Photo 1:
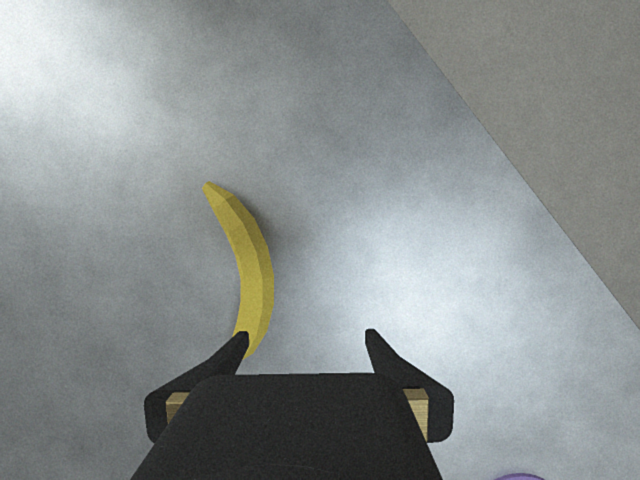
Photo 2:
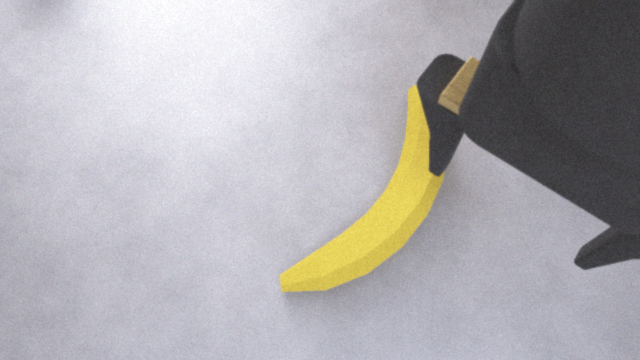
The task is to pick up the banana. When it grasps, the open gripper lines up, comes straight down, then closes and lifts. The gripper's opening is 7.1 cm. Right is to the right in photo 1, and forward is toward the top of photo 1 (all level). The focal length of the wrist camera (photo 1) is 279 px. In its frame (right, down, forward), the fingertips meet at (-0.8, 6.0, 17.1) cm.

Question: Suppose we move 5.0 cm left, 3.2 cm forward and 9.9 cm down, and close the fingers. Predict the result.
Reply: It's held firmly, and lifts cleanly.

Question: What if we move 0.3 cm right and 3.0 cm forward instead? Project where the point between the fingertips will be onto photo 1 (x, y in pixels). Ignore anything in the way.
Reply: (311, 291)

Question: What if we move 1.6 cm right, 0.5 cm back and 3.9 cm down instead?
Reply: (330, 319)
